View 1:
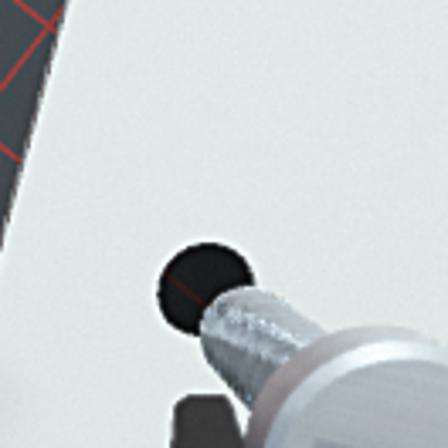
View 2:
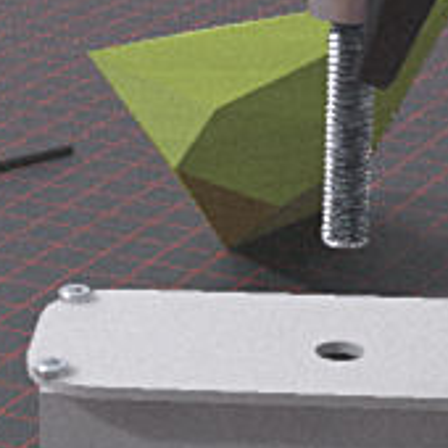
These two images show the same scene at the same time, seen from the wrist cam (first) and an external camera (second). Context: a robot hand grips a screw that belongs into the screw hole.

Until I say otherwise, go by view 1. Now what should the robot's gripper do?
It's lined up and straight, so slide it straight in.
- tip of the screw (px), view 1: (247, 333)
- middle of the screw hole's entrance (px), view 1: (206, 291)
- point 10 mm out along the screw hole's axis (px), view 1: (225, 309)
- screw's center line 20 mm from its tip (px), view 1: (298, 382)
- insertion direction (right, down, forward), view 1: [-0.02, -0.22, 0.98]
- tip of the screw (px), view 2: (345, 240)
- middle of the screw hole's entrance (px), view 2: (339, 351)
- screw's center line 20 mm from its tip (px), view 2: (349, 131)
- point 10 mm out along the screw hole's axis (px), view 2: (341, 299)
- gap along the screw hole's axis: 21 mm
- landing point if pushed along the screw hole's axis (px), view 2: (341, 351)
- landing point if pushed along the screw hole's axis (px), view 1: (205, 294)
